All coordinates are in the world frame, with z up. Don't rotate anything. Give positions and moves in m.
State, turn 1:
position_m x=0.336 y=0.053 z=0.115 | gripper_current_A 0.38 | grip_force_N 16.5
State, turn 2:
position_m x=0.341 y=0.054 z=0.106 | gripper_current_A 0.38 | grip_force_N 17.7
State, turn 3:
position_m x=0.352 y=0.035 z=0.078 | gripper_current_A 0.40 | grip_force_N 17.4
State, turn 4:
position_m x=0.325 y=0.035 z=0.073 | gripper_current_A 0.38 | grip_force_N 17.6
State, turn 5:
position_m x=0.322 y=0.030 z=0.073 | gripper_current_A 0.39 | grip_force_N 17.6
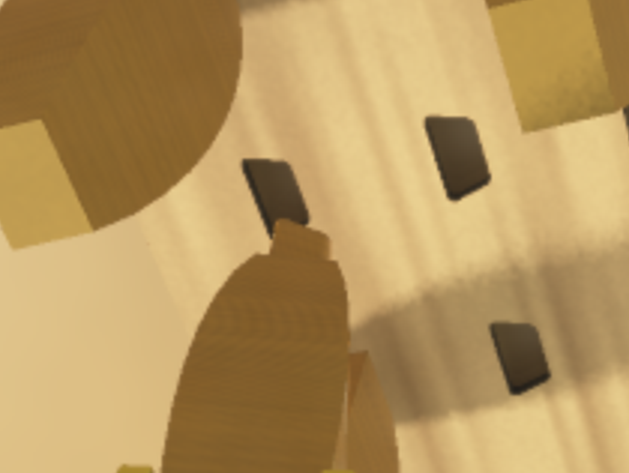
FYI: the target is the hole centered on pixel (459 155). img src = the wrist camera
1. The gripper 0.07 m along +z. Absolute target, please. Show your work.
Now at x=0.322 y=0.030 z=0.073
Move by x=0.000 y=0.000 z=0.070
x: 0.322 + 0.000 = 0.322
y: 0.030 + 0.000 = 0.030
z: 0.073 + 0.070 = 0.143
Answer: x=0.322 y=0.030 z=0.143
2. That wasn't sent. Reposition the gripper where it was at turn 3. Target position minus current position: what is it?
x=0.030 y=0.005 z=0.005
